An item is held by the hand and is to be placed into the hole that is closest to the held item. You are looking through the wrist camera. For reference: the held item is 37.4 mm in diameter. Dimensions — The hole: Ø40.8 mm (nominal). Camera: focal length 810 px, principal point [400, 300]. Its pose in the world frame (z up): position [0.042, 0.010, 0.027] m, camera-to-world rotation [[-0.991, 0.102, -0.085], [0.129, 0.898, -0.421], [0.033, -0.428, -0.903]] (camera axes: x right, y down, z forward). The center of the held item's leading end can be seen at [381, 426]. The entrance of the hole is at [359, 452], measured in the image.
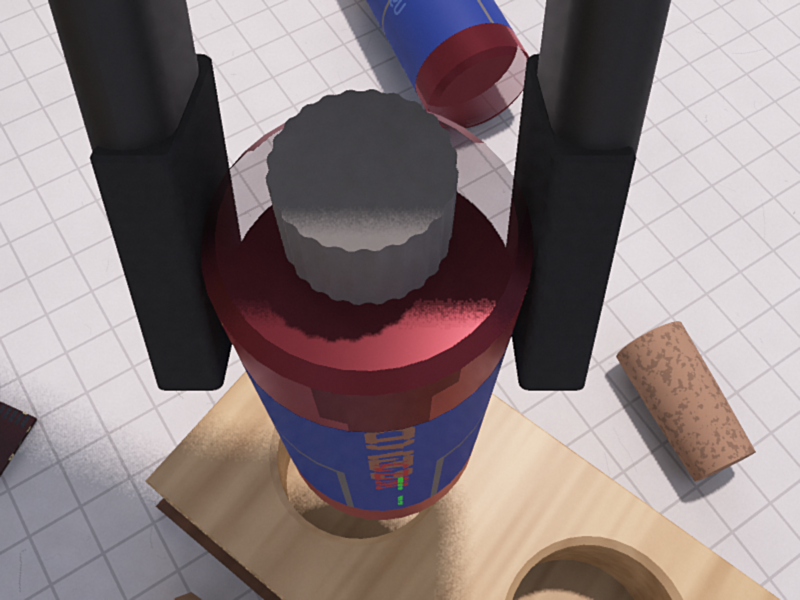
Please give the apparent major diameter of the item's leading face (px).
166
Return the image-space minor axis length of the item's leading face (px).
160
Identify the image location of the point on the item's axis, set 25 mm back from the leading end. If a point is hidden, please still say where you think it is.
[378, 387]
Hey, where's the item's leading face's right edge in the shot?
[464, 426]
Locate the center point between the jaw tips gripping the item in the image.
[373, 328]
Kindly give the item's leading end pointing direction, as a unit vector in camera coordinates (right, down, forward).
[0.00, 0.41, 0.91]
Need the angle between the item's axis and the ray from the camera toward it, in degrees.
16
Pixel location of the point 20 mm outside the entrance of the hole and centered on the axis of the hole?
[358, 429]
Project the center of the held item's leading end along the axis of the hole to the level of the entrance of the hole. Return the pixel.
[379, 471]
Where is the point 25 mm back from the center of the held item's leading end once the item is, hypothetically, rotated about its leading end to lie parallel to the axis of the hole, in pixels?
[383, 385]
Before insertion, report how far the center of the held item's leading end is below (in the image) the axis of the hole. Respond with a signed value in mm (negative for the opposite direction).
5
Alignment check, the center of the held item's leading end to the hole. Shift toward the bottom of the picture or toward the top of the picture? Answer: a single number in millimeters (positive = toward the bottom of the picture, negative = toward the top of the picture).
-5
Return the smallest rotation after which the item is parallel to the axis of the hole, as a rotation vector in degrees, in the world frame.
[1, -2, 0]
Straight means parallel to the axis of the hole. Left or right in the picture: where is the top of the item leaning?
Left
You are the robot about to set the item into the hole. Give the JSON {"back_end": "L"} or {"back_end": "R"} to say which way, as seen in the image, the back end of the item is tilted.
{"back_end": "L"}
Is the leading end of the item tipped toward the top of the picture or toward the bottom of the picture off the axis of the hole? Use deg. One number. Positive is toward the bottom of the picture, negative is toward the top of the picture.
-1
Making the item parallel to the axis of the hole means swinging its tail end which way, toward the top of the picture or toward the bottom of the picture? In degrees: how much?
1 degree up
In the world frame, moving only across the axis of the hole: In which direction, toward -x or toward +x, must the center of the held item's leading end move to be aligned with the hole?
+x
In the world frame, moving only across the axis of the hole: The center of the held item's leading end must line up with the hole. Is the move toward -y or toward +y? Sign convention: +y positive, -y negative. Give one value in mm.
-5
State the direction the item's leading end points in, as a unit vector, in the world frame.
[-0.04, -0.01, -1.00]
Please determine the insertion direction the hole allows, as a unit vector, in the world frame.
[0.00, 0.00, -1.00]
